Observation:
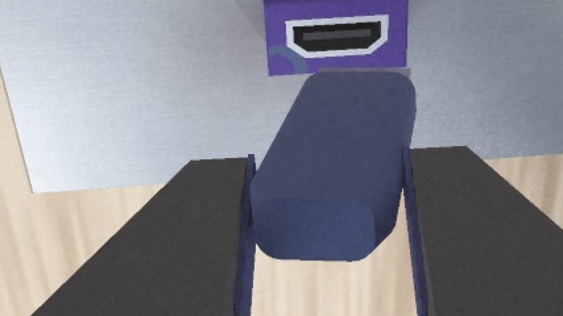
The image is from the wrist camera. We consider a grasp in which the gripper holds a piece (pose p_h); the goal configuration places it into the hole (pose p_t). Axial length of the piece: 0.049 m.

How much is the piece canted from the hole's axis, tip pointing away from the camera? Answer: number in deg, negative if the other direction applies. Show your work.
Tip at (366, 81)
30 mm back along its center line: (338, 159)
If it were straight, that would be at (395, 207)
The difference has a component of 49.8 px closer to the camera
At about 6.16 px/mm, that's 49.8 / 6.16 = 8.1 mm
Its tail end leans asin(8.1 / 30) = 16° that way, so its tip points farther from the camera
Answer: 16

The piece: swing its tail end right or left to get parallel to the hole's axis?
Right

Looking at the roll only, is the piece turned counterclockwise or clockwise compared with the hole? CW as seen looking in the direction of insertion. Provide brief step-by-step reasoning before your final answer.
Across its tip, its midline runs from (321, 81) to (412, 81)
Matched to the hole, that would run from (321, 79) to (412, 82)
So it's rolled about 2° counterclockwise
Answer: Counterclockwise

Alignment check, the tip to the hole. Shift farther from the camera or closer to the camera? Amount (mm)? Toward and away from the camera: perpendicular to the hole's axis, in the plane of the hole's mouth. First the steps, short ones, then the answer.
Tip at (366, 81), hole at (337, 37)
Gap along the axis ≈ 13.9 mm
Pushed straight in, it lands at (355, 36)
Its miss has a component of 3.1 px farther from the camera
Scale that way ≈ 5.24 px/mm
Offset = 3.1 / 5.24 = 0.6 mm
Answer: Closer, 0.6 mm
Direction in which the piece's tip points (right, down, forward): [0.14, -0.36, 0.92]
